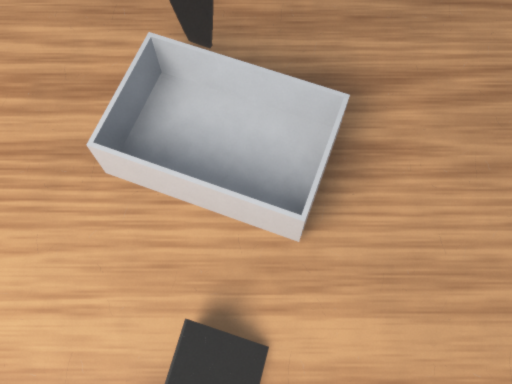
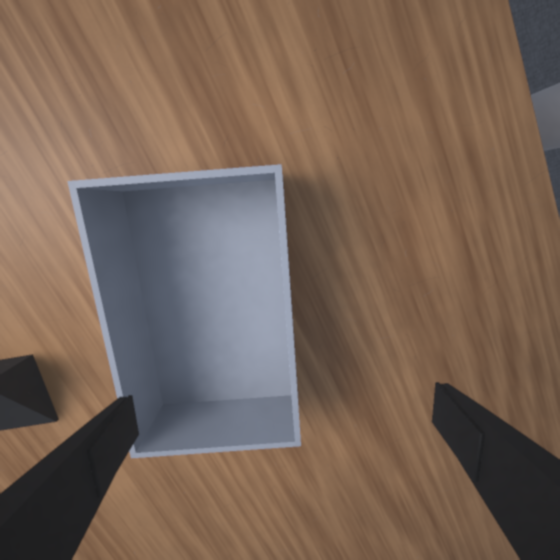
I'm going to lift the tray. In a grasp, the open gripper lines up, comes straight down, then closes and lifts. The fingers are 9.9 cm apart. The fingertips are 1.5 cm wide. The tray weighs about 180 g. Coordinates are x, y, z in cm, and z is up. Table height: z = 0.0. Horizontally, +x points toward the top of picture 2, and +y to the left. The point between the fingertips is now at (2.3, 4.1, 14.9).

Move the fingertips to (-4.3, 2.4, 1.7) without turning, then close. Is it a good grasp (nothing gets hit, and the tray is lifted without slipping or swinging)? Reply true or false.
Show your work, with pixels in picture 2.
Open fingertips: (240, 376) and (363, 371)
Their height above the table: 1.7 cm
Way in: clear.
The fingers overlap it by 4.0 cm from their tips.
Width at the pads: 0.4 cm
Once gripped, the pads press on it head-on.
Weight: about 180 g
Center of mass: (209, 309), 8.4 cm horizontally from the middle of where it's gripped
The pads can hold that.
Answer: true
